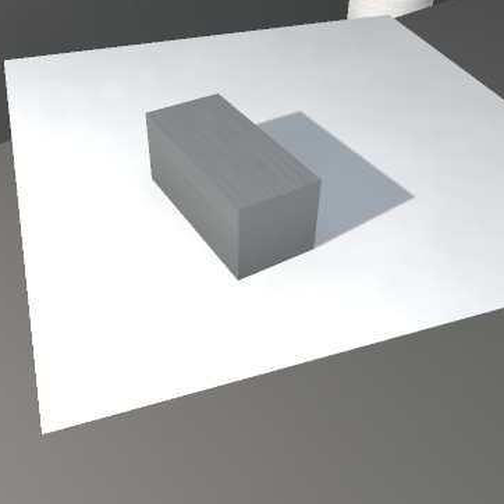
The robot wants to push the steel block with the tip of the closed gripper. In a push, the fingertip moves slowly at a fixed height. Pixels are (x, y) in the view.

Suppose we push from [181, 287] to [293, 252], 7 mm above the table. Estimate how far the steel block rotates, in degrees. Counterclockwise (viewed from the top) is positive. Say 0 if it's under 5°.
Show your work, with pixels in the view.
In the view, it goes mostly right.
The center of mass is at [227, 179]. Projected to the push's height, it's at [227, 202].
The push's line passes below the center of mass.
Pushing right, below the center of mass, turns it counterclockwise.
Answer: 32
